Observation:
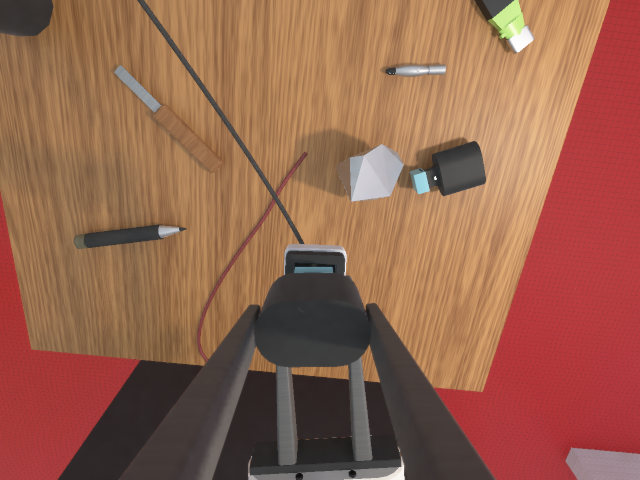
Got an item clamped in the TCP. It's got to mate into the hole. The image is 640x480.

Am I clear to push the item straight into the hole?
Not yet. Turn the item 2.7° clockwise, as seen from its back end. Then slide it straight in.
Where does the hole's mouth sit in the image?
[314, 284]
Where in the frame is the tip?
[314, 284]
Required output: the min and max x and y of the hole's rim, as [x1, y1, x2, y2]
[293, 263, 335, 304]
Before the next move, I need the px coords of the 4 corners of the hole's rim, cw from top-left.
[294, 263], [335, 264], [334, 304], [293, 302]
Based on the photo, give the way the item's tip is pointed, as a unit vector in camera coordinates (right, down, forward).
[-0.01, -0.18, 0.98]
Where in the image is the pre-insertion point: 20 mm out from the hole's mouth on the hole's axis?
[314, 295]
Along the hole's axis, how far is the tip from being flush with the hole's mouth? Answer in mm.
0.2 mm
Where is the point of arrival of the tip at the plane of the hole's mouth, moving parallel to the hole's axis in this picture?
[314, 284]
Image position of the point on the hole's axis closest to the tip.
[314, 284]
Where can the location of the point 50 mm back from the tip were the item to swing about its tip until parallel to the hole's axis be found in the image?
[313, 317]
